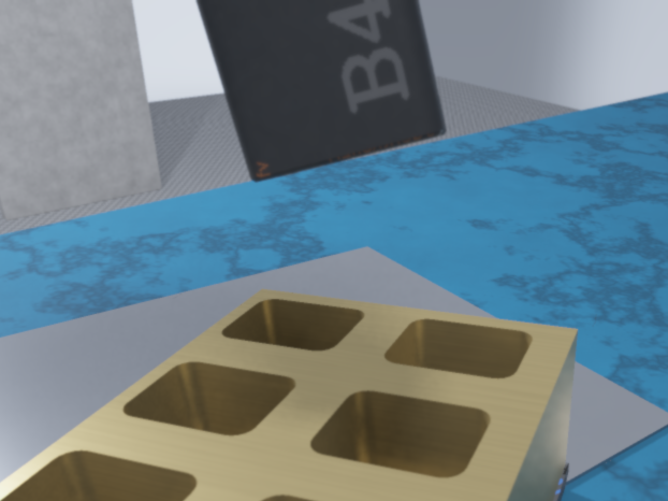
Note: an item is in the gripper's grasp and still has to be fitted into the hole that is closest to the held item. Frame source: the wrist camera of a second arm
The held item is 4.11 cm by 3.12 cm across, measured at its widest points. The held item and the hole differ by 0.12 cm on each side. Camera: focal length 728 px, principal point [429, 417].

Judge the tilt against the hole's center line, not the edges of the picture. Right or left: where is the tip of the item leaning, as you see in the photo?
right
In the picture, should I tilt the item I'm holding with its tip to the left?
Yes
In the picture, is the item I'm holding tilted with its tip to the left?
No
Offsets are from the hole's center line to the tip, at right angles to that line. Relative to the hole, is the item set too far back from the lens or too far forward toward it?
Too far back from the lens, 0.8 mm.
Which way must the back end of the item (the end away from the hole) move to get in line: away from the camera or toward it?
Toward it
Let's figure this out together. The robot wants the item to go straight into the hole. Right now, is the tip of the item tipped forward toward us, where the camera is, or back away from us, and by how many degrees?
Forward toward us, 13 degrees.
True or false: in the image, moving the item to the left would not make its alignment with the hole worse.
False
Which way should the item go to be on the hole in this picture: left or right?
right
